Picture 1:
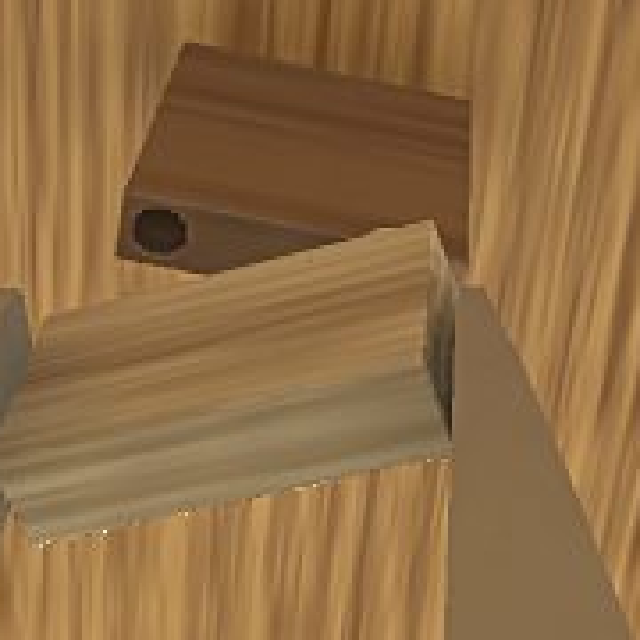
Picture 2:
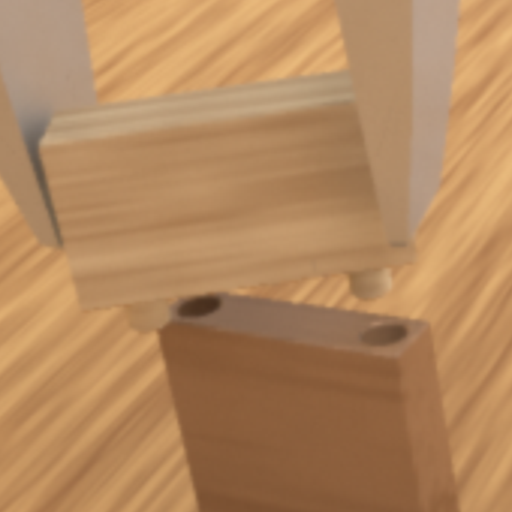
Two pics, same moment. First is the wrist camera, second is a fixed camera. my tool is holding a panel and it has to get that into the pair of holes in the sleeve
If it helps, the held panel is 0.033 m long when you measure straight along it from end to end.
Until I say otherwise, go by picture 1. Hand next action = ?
Twist the panel 30 deg clockwise, as seen from its tail end. Shift the panel 3 mm right and 2 mm towards the camera. Then slide it straight in.
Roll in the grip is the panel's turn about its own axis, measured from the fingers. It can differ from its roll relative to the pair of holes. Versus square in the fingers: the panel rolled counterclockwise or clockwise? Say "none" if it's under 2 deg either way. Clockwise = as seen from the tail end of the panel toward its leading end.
Counterclockwise
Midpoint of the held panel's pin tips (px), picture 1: (260, 277)
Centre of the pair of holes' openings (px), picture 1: (290, 260)
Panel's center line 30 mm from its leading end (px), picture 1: (222, 441)
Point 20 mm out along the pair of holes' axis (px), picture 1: (271, 360)
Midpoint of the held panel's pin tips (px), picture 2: (261, 308)
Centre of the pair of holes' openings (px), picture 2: (288, 319)
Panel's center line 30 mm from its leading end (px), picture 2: (222, 120)
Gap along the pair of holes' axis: 2 mm
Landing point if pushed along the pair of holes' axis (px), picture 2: (264, 322)
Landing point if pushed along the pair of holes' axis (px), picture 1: (263, 266)
